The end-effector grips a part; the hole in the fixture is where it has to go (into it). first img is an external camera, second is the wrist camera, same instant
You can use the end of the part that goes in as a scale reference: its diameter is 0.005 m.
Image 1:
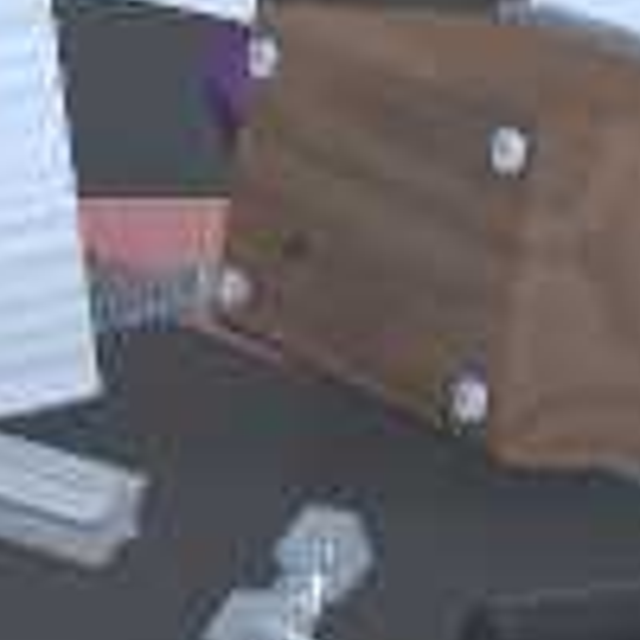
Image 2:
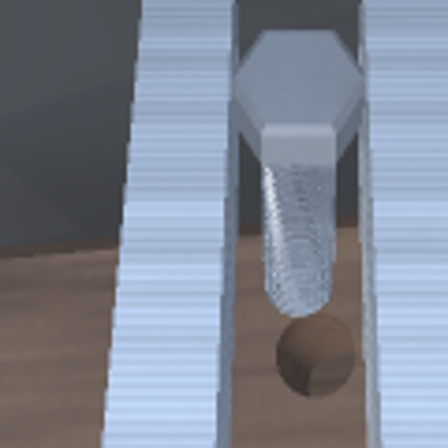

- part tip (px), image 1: [200, 288]
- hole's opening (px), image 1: [295, 265]
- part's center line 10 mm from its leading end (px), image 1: [111, 307]
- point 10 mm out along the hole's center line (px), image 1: [216, 264]
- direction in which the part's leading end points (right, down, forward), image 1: [0.92, -0.23, 0.32]
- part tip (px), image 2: [298, 285]
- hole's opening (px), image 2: [315, 354]
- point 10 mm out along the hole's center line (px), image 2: [293, 329]
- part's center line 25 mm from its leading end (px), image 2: [298, 86]
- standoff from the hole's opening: 11.2 mm
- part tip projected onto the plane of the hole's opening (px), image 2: [322, 316]
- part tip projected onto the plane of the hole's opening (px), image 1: [288, 289]
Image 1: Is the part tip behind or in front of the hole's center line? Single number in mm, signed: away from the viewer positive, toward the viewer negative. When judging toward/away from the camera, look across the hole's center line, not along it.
1.3
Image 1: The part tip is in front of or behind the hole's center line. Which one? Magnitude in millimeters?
behind, 1.3 mm
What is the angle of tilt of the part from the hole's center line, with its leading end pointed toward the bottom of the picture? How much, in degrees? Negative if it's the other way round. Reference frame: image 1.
-13
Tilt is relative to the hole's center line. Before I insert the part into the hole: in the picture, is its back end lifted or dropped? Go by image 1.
Dropped
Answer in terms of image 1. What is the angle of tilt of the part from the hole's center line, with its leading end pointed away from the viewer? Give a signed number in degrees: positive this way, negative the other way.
-14
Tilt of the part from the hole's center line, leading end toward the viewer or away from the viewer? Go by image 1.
toward
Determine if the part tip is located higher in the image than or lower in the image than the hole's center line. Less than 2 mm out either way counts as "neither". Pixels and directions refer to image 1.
lower
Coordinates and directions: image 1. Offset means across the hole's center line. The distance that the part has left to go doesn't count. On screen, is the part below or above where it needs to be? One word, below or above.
below
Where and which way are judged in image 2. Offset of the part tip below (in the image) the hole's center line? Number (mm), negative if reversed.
-2.8
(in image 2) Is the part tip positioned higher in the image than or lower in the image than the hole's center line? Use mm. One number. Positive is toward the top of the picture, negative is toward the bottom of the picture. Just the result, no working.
2.8
